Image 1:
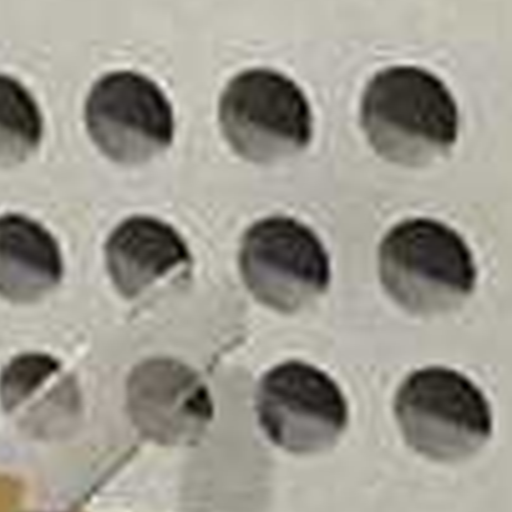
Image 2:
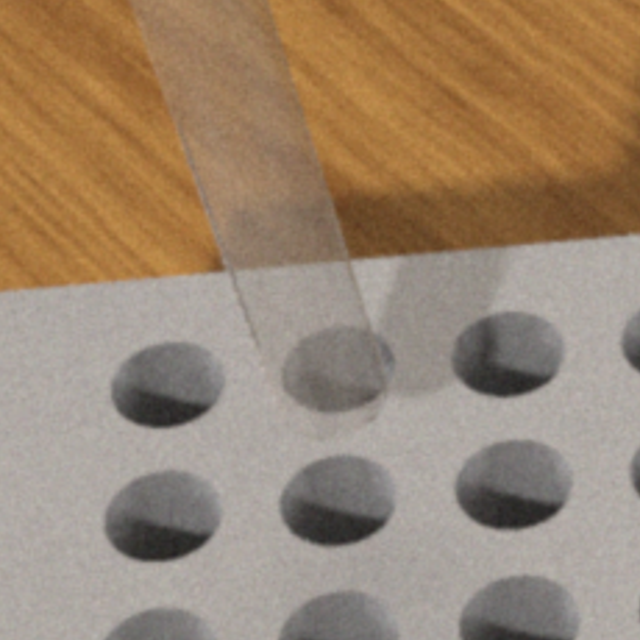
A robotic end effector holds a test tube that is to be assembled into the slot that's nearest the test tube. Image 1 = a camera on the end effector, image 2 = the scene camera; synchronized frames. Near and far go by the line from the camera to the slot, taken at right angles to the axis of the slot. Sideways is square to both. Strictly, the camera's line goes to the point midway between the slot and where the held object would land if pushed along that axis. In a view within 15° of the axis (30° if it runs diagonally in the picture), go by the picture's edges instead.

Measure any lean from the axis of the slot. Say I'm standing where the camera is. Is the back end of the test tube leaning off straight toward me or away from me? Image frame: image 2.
Away
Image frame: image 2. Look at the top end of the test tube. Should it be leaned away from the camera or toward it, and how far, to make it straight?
Toward the camera, 2 degrees
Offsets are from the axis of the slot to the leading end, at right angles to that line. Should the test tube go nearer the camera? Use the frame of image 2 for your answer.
No
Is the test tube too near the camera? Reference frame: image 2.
Yes
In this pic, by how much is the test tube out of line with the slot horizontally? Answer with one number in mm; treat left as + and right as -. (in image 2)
-1.6 mm
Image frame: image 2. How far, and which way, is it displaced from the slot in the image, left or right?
1.6 mm right
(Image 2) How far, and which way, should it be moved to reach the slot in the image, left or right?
1.6 mm left
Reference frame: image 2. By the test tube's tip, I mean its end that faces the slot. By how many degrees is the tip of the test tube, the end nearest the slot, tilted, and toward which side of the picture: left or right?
4° to the right
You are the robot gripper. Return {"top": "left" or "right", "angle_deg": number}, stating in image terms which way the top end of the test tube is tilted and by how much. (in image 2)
{"top": "left", "angle_deg": 4}
